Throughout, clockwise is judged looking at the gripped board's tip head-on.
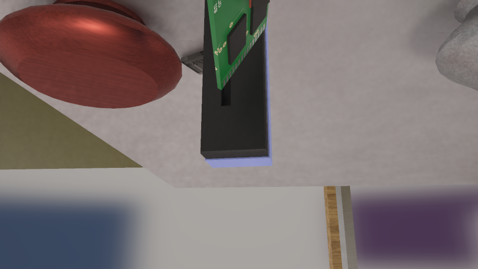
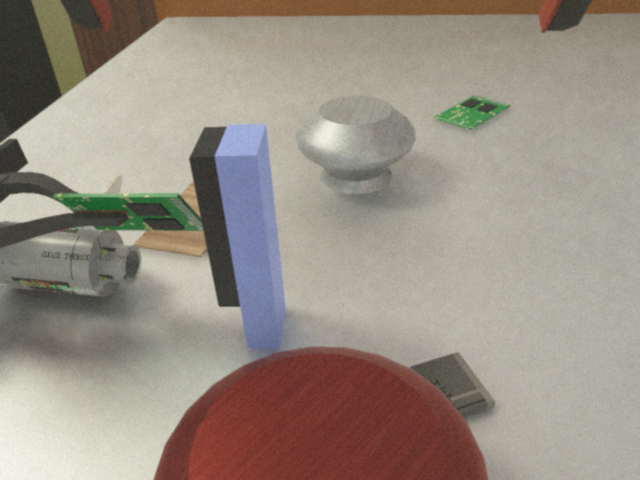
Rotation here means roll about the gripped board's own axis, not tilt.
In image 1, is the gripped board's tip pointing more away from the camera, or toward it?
Away
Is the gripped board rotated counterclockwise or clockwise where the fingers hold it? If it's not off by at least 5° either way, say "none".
Counterclockwise
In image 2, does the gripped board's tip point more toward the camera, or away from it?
Toward
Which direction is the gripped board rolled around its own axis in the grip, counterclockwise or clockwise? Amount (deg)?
Counterclockwise, 31°
